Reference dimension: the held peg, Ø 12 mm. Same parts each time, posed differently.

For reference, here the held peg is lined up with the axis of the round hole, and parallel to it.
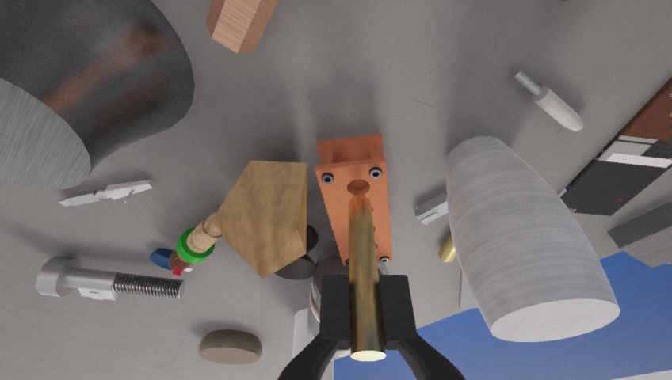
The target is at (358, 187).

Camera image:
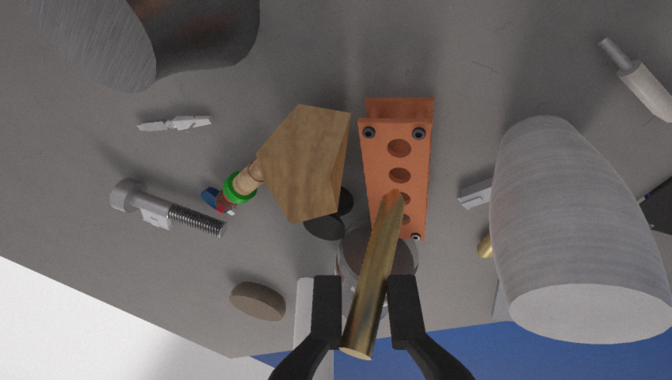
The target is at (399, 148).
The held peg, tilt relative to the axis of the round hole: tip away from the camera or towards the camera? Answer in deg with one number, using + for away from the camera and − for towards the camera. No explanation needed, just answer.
-5

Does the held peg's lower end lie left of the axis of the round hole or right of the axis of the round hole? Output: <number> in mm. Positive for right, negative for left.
2

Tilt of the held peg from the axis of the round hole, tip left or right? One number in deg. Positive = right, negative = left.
3
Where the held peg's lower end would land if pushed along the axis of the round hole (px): (400, 165)
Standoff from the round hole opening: 19 mm

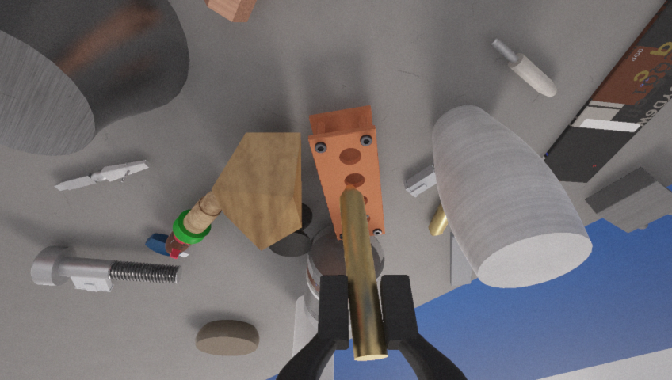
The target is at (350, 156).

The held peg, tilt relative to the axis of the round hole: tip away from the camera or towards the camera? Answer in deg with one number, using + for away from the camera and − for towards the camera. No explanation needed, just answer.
-8

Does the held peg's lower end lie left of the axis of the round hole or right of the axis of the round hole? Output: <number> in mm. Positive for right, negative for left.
-2

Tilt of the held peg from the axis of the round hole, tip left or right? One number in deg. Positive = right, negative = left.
-1
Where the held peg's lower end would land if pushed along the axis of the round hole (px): (346, 157)
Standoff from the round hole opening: 23 mm

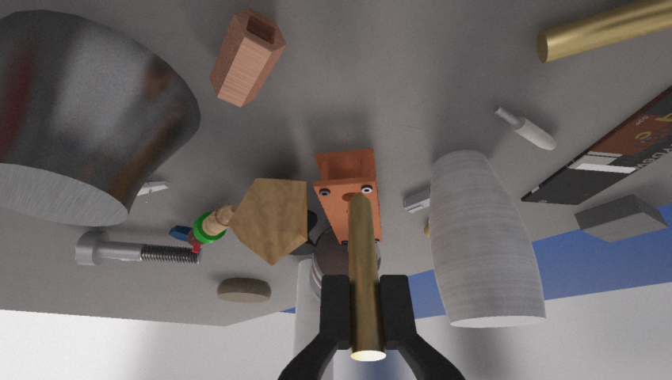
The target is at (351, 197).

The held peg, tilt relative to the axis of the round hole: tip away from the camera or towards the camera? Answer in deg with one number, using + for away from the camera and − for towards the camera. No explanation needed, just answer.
13

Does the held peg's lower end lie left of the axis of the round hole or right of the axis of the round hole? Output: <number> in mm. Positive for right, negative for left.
4

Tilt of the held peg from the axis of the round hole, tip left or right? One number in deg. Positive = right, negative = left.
-1
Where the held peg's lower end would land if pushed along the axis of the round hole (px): (358, 175)
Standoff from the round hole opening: 11 mm

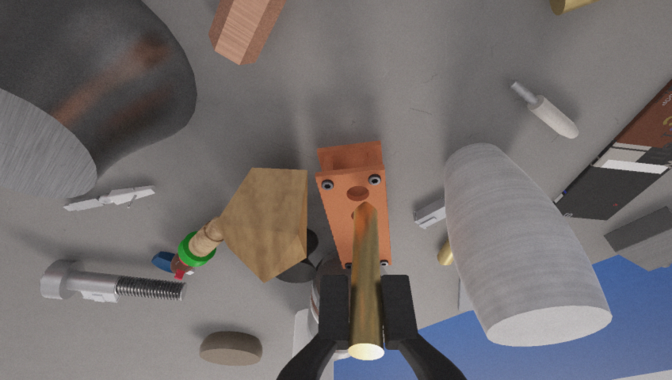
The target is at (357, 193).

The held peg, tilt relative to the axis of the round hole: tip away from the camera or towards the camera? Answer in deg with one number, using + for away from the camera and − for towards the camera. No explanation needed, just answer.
8

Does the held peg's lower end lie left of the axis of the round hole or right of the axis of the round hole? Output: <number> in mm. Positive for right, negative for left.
4

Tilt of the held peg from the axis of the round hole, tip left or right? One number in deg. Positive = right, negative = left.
3
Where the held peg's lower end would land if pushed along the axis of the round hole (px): (365, 196)
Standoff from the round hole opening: 5 mm

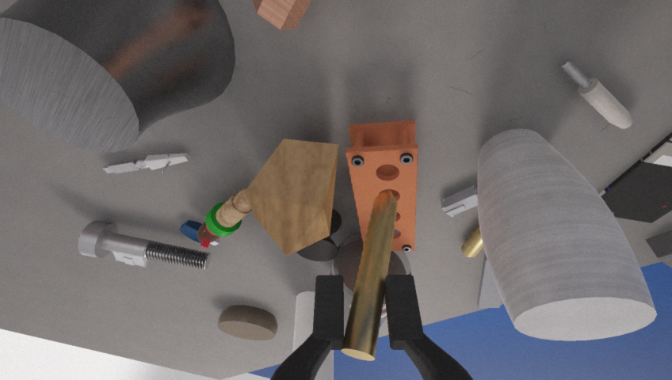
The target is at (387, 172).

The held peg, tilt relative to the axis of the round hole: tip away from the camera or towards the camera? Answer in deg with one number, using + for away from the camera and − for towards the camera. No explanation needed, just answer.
-1

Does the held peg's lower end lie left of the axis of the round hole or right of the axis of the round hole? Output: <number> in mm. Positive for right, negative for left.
0

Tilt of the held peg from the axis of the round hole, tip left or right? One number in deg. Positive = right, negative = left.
8
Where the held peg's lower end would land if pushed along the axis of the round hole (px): (387, 175)
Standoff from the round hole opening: 12 mm

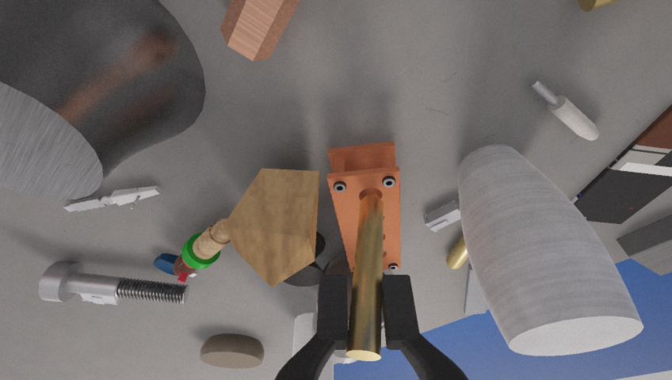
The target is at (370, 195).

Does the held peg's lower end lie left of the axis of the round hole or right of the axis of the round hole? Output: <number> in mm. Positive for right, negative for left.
1

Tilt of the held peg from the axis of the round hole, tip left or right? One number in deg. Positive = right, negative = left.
6
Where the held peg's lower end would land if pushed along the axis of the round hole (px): (372, 193)
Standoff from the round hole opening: 0 mm

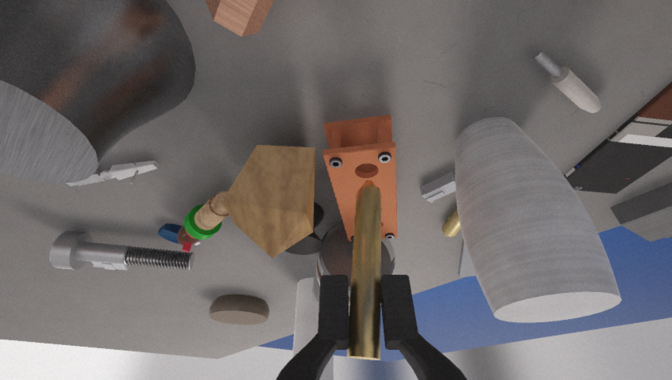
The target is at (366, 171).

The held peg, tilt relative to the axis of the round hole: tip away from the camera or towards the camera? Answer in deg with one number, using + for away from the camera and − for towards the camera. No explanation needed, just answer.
-4

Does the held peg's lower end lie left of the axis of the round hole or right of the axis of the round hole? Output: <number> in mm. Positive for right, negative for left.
1

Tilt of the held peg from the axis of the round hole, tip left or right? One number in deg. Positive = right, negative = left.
5
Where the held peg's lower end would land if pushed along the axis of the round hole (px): (367, 165)
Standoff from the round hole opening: 10 mm
